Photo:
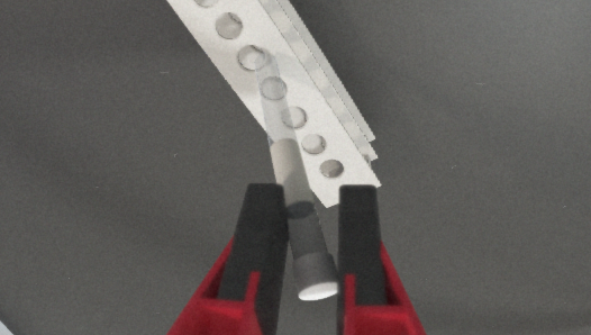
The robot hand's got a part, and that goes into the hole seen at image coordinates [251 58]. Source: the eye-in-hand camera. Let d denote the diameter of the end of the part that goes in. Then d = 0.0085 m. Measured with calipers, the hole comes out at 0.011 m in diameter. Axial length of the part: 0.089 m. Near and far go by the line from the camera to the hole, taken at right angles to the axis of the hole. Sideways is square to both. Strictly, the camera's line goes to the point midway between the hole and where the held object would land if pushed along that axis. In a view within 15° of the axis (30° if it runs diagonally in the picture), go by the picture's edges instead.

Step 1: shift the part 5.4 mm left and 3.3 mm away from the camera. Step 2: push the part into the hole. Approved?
No. Swing the part's rear end 21° left and 4° toward the camera, pivoting on its tip. Then make that move, and guide it straight in.
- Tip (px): (265, 61)
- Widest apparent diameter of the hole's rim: 28 px
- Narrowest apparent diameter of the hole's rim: 25 px
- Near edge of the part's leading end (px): (269, 53)
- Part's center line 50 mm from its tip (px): (288, 163)
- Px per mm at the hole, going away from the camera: 2.3
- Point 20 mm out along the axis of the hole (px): (239, 80)
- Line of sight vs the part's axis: 36°
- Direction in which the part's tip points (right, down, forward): [-0.24, -0.72, 0.65]
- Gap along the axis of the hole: 4.3 mm
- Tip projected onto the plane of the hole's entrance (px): (267, 57)
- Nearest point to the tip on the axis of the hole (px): (248, 62)
